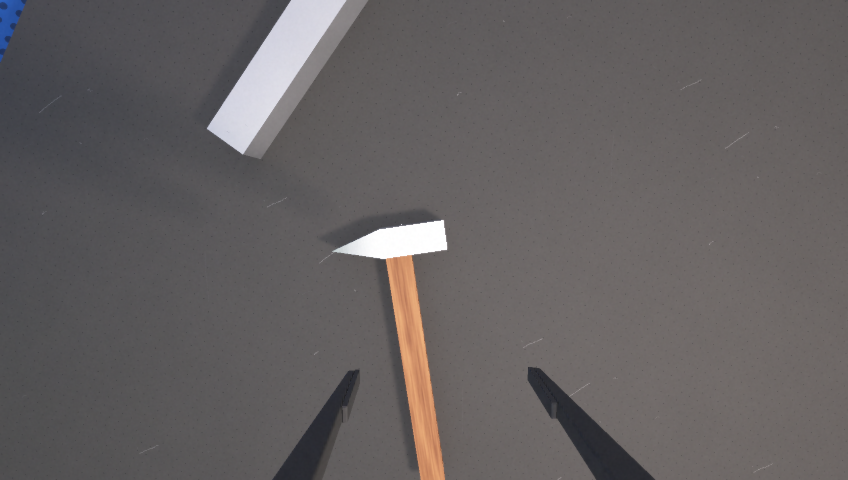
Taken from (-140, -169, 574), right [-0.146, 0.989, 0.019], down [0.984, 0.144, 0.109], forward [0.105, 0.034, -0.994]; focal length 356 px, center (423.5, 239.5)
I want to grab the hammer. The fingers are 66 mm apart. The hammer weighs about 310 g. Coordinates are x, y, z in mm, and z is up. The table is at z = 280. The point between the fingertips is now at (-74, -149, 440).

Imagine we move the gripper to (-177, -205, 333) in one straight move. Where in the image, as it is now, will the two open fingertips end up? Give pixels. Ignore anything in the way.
(321, 136) and (422, 136)

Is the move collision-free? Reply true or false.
true

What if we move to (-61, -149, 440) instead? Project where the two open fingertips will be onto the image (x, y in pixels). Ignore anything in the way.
(357, 405) and (523, 403)

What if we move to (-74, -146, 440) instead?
(369, 376) and (536, 374)

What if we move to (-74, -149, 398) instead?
(373, 335) and (502, 333)

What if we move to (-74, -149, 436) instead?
(363, 370) and (525, 368)

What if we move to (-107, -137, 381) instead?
(406, 268) and (526, 267)

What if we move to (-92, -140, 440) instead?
(388, 334) and (557, 332)
